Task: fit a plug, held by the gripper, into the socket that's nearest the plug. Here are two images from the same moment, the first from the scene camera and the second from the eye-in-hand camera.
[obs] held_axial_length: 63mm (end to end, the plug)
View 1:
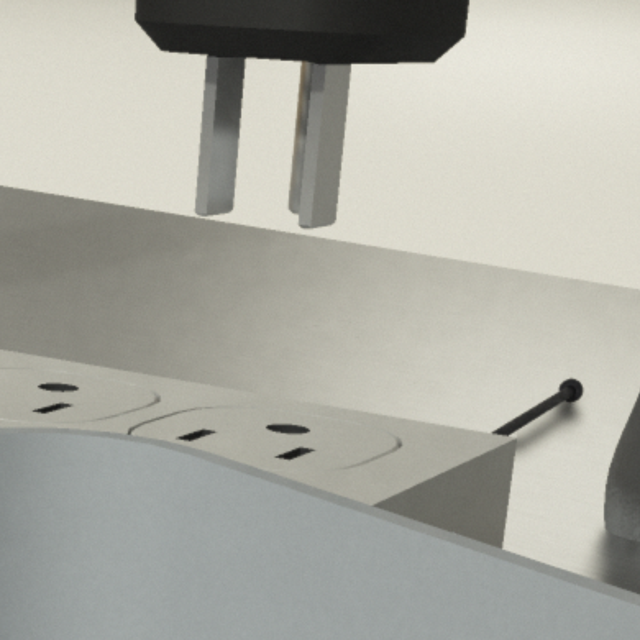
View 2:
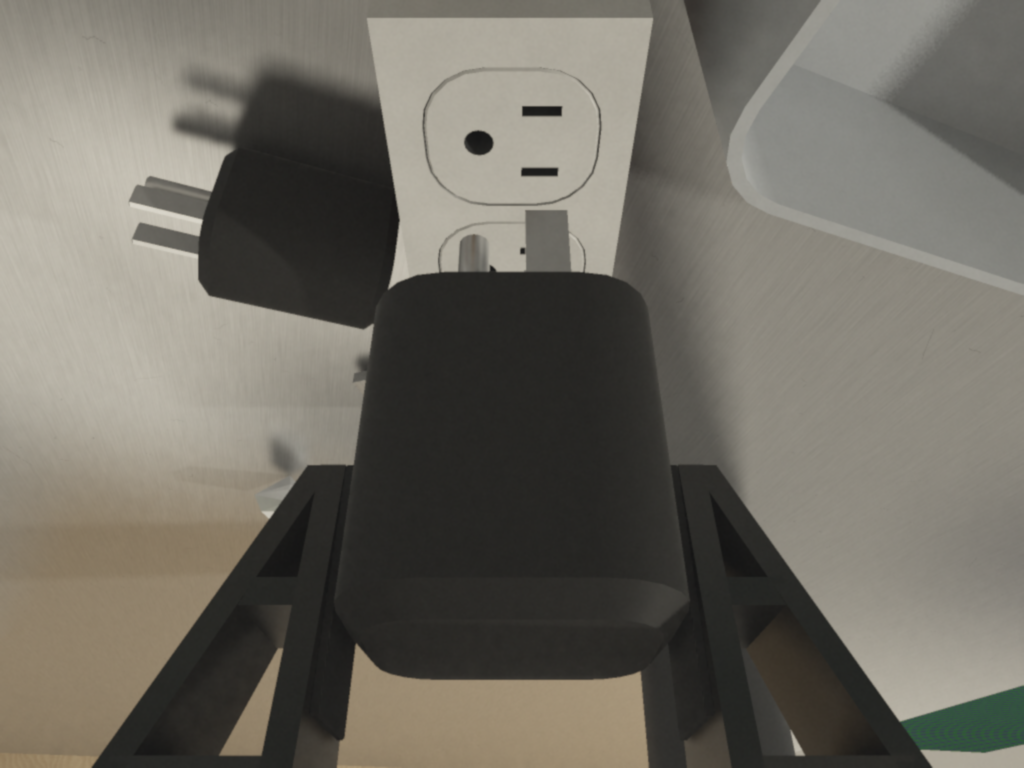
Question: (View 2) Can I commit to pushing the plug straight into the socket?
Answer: Yes. It's lined up and straight, so push it straight in.

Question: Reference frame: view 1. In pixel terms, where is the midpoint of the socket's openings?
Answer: (265, 436)

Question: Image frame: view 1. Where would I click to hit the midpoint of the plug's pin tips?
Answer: (285, 217)

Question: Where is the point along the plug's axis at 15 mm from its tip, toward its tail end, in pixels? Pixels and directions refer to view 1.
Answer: (298, 78)

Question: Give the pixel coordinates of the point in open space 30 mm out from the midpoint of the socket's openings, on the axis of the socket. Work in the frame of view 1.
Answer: (289, 174)

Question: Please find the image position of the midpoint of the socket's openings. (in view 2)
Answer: (511, 143)

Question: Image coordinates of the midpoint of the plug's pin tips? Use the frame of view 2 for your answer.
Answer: (512, 243)

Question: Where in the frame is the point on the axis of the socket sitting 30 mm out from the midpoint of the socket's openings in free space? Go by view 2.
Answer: (511, 265)

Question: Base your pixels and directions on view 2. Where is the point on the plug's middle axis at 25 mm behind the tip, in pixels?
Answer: (512, 370)

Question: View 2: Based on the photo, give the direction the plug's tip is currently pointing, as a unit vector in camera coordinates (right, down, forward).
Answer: [0.00, -0.81, 0.58]

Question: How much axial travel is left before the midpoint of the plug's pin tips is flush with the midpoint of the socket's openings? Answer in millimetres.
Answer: 25.2 mm

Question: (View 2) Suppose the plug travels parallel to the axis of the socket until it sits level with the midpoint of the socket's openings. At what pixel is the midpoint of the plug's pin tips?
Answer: (511, 143)

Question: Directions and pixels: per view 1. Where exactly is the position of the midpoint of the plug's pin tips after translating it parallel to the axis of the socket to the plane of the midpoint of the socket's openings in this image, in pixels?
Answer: (265, 436)

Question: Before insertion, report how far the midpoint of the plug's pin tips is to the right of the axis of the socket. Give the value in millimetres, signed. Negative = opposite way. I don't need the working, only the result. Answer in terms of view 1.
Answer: 0.0
